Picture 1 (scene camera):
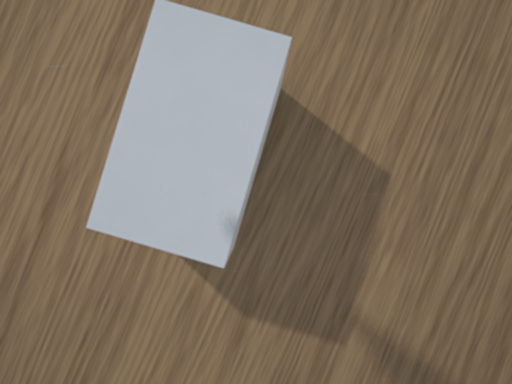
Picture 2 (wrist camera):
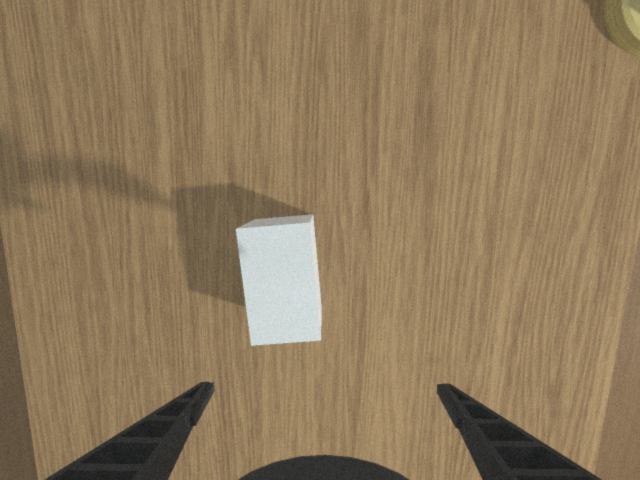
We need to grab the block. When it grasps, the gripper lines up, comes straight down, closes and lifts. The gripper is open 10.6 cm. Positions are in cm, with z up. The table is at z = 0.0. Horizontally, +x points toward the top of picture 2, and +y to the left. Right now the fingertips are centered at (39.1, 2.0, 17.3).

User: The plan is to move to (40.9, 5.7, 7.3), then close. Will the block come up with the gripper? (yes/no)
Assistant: no

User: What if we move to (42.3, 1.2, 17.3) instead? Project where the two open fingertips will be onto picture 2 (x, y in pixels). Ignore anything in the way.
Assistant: (227, 323) and (457, 324)

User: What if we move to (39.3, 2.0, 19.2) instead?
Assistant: (199, 408) and (451, 410)

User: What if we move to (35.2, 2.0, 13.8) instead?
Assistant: (237, 410) and (413, 411)

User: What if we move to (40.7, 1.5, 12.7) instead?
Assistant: (245, 316) and (419, 317)

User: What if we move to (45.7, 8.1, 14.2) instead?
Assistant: (114, 239) and (309, 239)

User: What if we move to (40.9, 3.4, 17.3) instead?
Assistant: (181, 352) and (406, 353)

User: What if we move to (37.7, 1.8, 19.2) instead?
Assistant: (206, 444) and (454, 446)

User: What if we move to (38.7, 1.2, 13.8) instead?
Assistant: (247, 357) and (428, 358)
